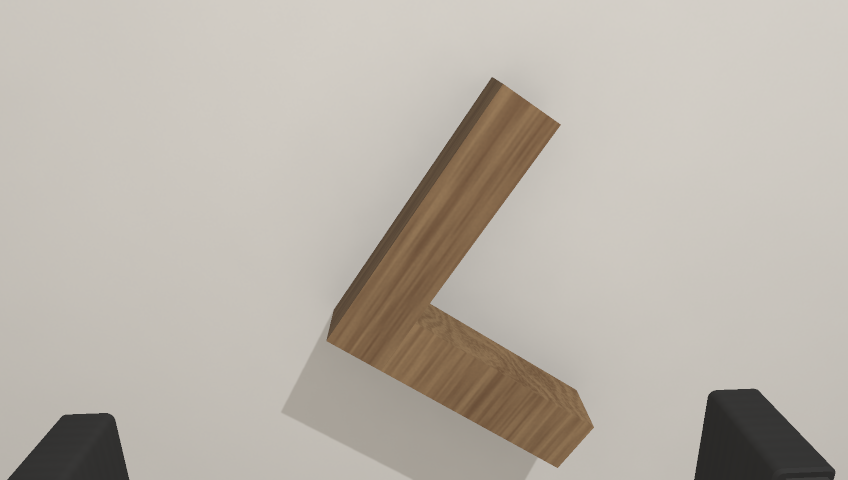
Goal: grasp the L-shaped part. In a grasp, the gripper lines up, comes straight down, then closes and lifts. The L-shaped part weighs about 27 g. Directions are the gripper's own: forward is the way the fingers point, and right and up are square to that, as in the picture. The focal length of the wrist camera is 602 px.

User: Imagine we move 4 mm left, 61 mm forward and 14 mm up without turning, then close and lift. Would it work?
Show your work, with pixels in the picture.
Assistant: Open fingertips: (197, 270) and (590, 257)
Their height above the table: 7 mm
Way in: clear.
The fingers overlap it by 12 mm from their tips.
Width at the pads: 33 mm
Once gripped, the pads press on it head-on.
Weight: about 27 g
Center of mass: (458, 298), 17 mm horizontally from the middle of where it's gripped
The pads can hold that.
Answer: Yes.
